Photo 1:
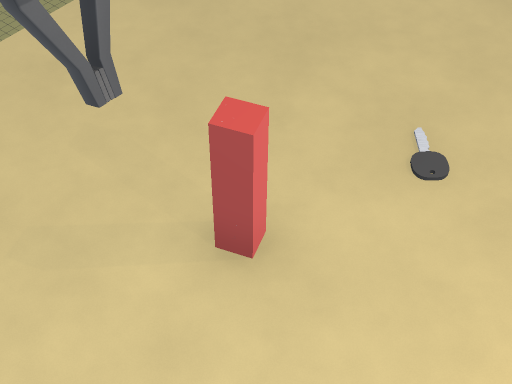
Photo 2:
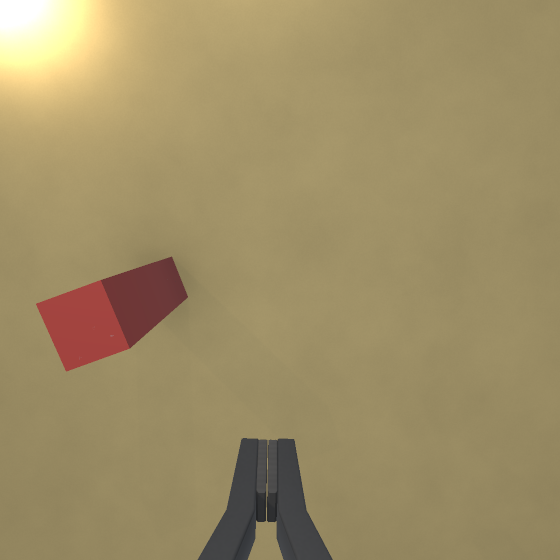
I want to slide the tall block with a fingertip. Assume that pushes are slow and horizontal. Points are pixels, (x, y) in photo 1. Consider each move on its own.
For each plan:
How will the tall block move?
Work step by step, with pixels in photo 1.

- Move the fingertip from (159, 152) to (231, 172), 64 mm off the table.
Center of mass: (239, 183)
The push is 64 mm up, and the edge of the base is 13 mm past the center of mass.
Tipping takes table friction over about 0.2, and most tables have more.
Answer: It starts to tip over.

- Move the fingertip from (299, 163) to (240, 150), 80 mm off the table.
Center of mass: (239, 183)
The push is 80 mm up, and the edge of the base is 13 mm past the center of mass.
Tipping takes table friction over about 0.2, and most tables have more.
Answer: It starts to tip over.
